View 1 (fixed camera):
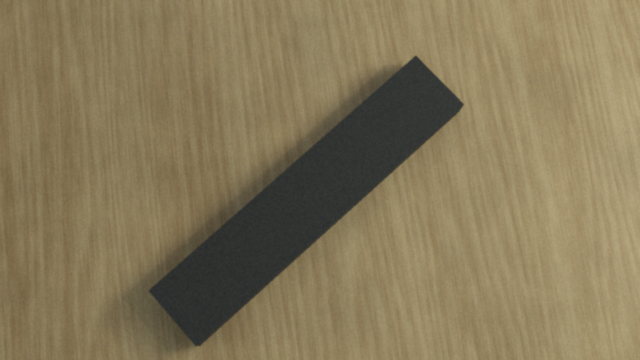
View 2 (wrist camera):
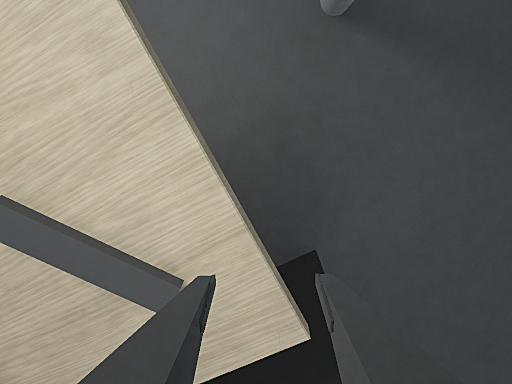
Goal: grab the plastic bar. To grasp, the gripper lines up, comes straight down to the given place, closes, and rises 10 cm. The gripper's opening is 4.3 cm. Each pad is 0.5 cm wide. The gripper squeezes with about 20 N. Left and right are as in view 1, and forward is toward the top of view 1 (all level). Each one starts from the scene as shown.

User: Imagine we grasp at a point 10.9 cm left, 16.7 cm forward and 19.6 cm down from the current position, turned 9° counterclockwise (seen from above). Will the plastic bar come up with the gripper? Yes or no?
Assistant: No

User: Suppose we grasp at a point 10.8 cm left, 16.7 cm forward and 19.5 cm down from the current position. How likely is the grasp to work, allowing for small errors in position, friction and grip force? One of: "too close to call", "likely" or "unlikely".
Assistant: unlikely
